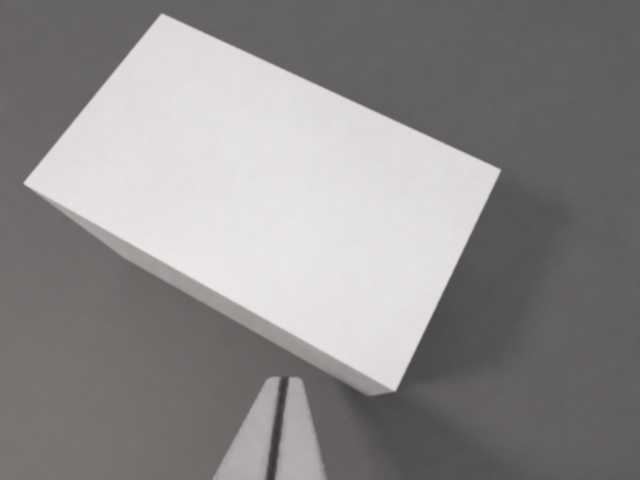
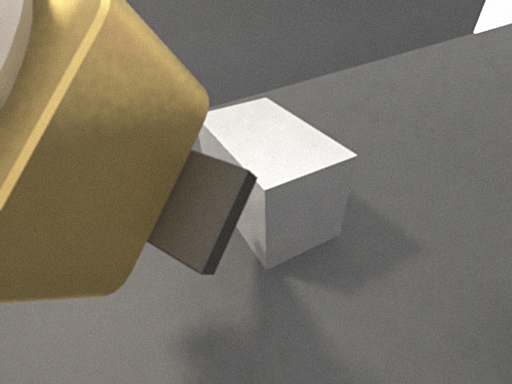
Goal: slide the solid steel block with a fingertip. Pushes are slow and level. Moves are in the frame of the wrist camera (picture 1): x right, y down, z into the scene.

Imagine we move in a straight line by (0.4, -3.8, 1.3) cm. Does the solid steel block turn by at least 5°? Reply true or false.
true

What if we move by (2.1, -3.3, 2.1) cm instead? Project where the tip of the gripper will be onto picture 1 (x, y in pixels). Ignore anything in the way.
(358, 254)

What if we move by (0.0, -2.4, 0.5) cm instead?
(286, 290)

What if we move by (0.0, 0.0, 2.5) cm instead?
(290, 359)

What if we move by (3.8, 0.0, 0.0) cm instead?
(431, 382)

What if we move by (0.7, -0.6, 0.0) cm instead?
(313, 358)

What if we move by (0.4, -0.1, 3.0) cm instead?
(304, 352)
